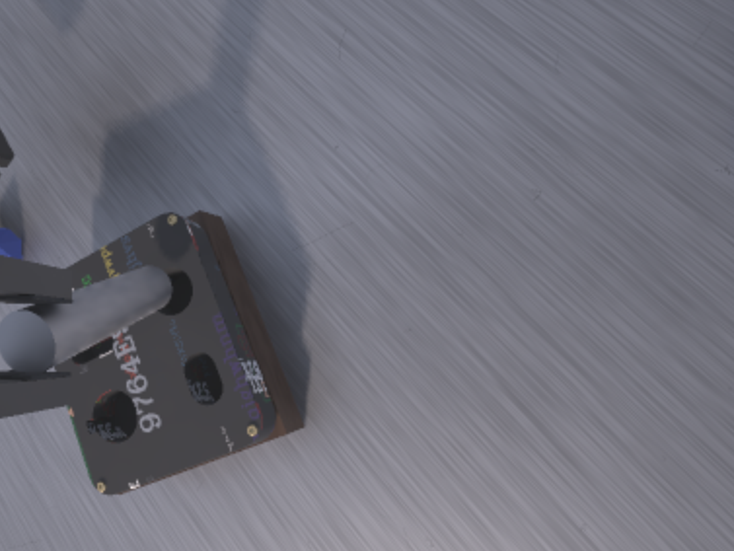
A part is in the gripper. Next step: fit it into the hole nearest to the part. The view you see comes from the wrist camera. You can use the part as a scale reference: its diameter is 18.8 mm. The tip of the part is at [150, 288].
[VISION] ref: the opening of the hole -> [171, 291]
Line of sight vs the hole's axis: 28°
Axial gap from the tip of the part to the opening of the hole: 14.2 mm
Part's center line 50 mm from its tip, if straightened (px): [80, 272]
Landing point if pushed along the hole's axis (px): [166, 291]
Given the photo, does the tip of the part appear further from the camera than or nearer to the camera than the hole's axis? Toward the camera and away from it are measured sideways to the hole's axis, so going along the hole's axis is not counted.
Further
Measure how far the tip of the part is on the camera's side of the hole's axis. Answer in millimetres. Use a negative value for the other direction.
-2.2
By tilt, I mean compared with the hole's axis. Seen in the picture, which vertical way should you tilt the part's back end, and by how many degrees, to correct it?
Up, 14°
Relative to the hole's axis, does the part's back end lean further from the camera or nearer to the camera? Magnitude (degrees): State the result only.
Nearer, 9°
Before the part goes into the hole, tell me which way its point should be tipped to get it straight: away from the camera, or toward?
Toward
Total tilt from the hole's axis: 17°
